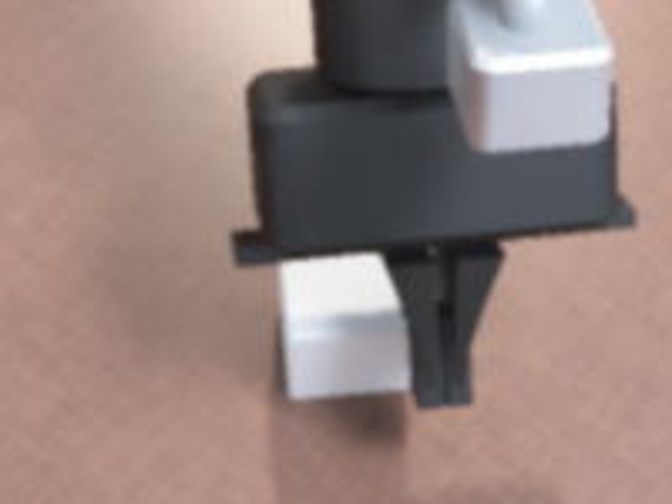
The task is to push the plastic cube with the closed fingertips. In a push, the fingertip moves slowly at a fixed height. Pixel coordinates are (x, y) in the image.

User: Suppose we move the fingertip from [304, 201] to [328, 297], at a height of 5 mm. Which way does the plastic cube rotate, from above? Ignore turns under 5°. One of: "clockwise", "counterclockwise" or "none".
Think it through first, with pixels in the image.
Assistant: In the image, it goes mostly down.
The center of mass is at [344, 313]. Projected to the push's height, it's at [342, 334].
The push's line passes through the center of mass.
Pushing down, through the center of mass, slides it with almost no turn.
Answer: none
